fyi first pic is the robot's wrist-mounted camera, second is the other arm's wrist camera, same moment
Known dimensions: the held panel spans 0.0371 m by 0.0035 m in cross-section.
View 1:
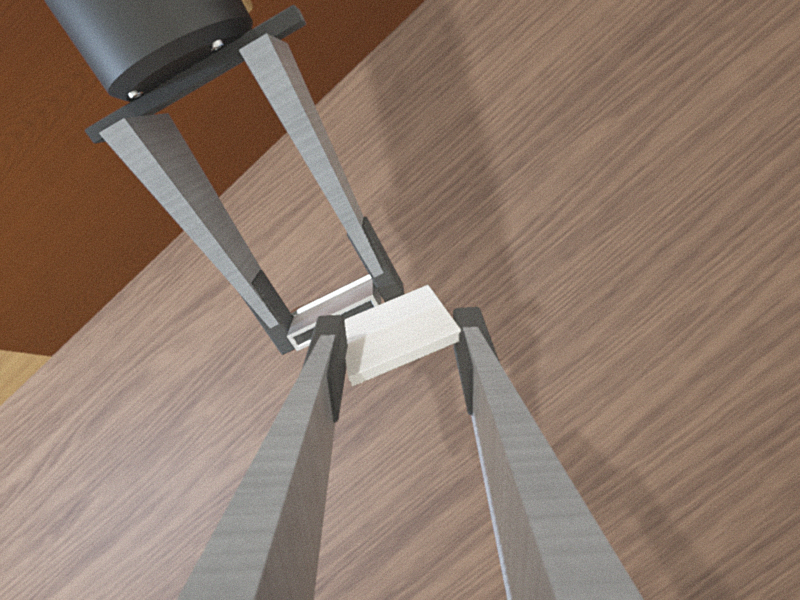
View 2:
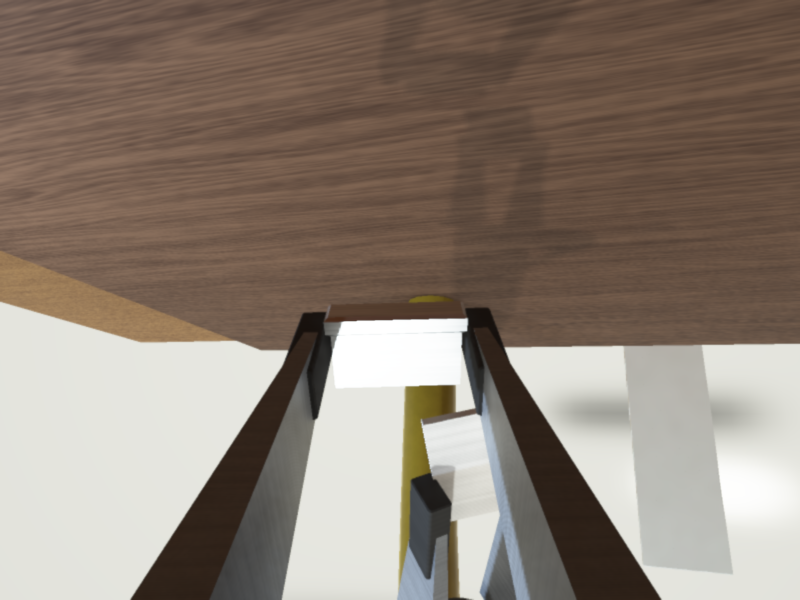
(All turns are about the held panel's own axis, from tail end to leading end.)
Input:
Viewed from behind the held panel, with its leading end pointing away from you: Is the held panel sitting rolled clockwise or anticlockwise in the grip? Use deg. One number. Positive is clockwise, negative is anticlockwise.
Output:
-18
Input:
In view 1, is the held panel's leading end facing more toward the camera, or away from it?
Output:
away
